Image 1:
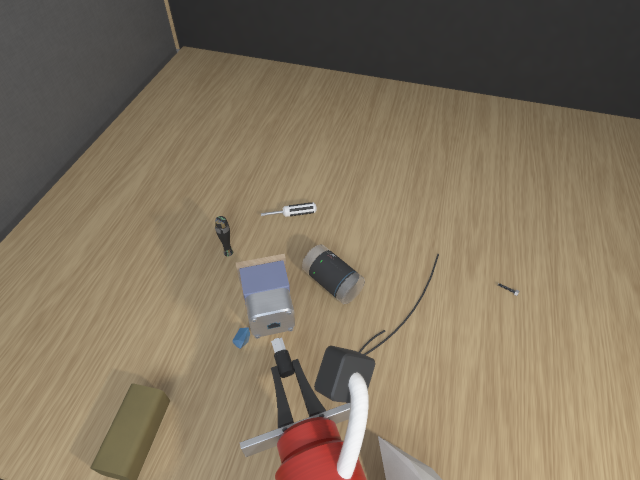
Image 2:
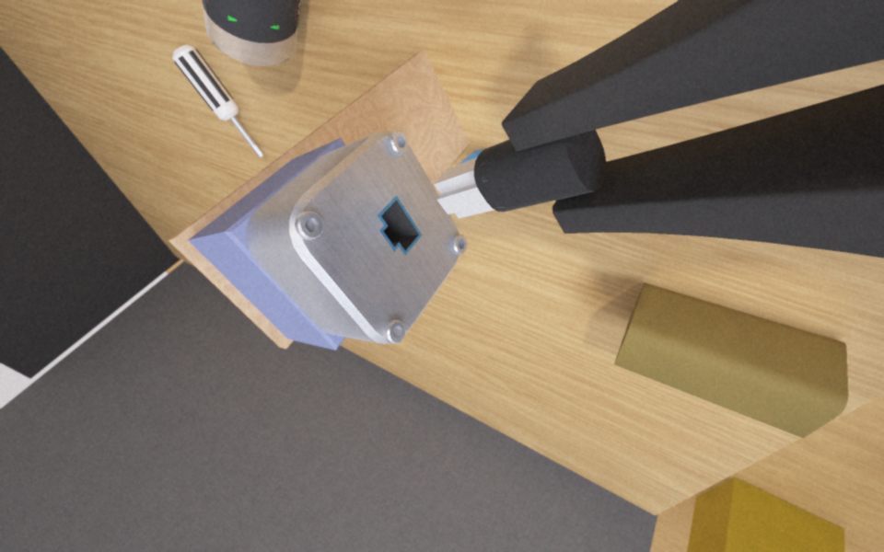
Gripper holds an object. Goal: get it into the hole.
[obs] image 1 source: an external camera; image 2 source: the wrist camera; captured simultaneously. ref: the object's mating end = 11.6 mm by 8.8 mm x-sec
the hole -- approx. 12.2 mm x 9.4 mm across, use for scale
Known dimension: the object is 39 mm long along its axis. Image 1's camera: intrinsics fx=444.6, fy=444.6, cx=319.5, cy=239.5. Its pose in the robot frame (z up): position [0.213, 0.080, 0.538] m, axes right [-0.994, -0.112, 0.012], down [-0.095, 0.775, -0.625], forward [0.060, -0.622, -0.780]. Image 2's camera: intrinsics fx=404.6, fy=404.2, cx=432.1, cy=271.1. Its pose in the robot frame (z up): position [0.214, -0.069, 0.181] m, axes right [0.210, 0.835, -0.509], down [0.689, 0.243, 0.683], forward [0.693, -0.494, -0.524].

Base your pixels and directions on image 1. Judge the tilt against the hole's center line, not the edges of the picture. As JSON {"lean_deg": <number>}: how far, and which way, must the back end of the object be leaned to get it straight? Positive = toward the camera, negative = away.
{"lean_deg": -2}

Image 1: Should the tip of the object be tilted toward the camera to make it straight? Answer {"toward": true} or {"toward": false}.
{"toward": true}

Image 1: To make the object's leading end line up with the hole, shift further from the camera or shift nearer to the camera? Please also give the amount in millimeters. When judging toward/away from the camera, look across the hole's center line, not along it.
Nearer, 11.7 mm

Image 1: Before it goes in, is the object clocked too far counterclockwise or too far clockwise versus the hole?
counterclockwise
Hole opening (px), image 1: (273, 325)
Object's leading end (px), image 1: (276, 340)
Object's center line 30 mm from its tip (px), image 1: (285, 366)
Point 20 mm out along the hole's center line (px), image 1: (277, 343)
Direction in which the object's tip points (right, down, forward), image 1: [-0.34, -0.72, 0.61]
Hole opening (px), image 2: (400, 225)
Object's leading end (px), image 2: (452, 194)
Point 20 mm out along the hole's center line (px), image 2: (455, 218)
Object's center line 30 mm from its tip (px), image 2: (548, 164)
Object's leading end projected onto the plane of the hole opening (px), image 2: (422, 199)
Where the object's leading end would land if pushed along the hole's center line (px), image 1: (274, 331)

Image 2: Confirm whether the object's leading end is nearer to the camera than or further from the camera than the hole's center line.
Further

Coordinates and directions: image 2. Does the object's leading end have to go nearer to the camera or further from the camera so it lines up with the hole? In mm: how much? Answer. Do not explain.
Nearer, 10.0 mm
